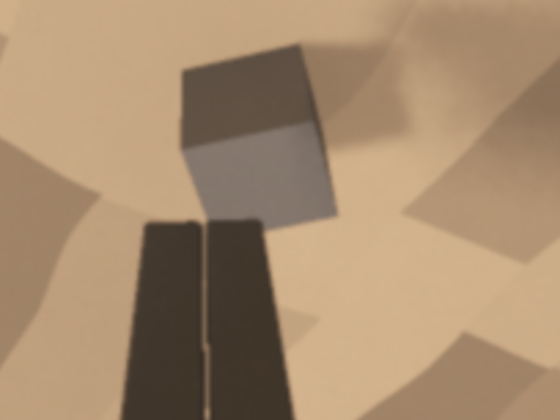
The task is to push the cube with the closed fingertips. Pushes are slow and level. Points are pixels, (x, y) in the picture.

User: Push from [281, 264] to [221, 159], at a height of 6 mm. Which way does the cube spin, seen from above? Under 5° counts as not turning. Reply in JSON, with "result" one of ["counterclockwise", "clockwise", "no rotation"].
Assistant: {"result": "clockwise"}
